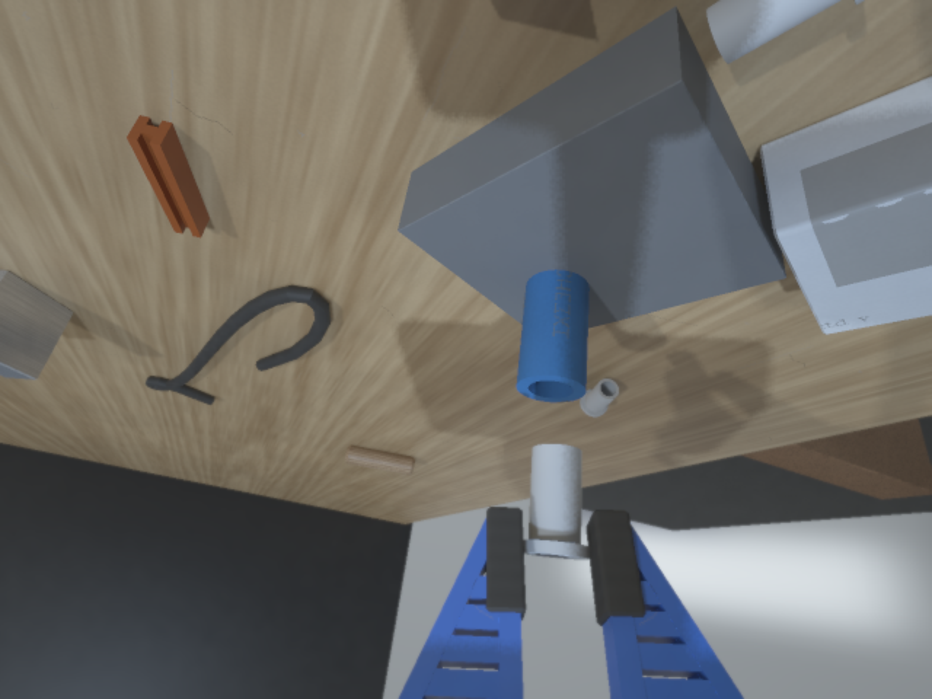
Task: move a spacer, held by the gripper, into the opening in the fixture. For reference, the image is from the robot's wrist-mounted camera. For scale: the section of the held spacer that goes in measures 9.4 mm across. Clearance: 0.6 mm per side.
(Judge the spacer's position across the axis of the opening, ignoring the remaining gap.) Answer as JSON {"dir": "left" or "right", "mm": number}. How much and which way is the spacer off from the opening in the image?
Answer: {"dir": "right", "mm": 2}
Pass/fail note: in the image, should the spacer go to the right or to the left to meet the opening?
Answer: To the left
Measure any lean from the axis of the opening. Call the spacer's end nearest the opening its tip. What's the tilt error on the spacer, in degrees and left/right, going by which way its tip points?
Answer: 2° left
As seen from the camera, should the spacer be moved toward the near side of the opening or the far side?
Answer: far
